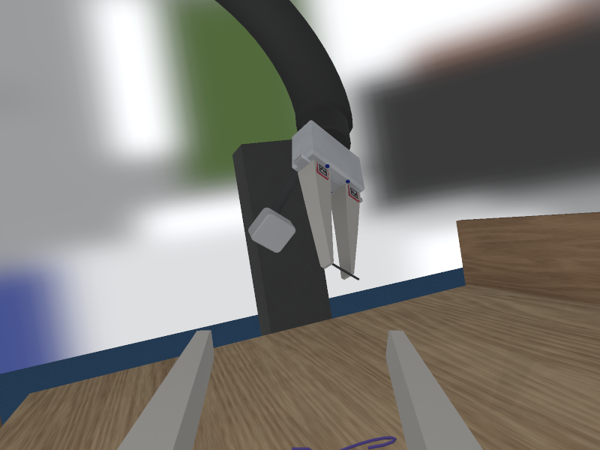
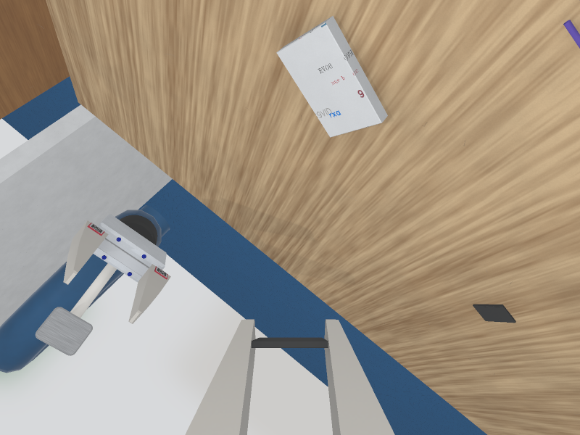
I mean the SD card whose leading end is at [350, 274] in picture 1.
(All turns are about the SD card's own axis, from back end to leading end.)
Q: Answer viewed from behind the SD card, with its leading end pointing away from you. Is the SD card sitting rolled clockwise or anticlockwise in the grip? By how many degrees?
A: 0°
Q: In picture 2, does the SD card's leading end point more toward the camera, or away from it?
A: Away
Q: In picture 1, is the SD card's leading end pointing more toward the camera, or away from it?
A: Toward
